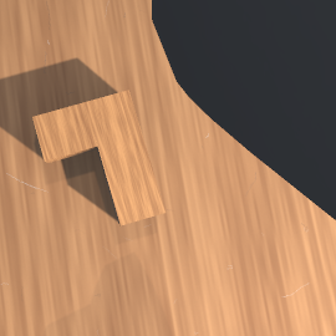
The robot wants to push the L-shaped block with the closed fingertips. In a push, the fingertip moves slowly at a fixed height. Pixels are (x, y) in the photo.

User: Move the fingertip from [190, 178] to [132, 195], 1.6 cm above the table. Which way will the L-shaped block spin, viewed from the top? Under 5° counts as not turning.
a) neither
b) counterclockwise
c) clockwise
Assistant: c
